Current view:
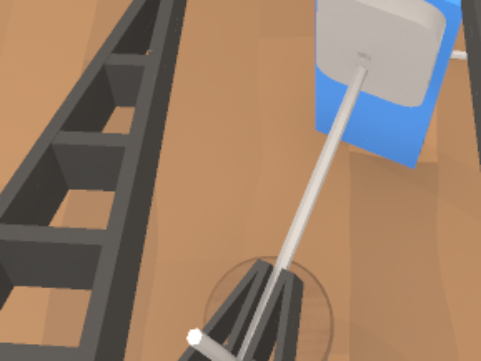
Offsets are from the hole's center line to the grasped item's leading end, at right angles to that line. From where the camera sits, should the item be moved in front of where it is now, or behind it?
in front

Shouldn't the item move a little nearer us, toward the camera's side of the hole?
Yes

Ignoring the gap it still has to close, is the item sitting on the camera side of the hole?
No

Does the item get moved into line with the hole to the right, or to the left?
left

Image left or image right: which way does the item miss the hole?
Image right

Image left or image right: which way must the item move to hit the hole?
Image left
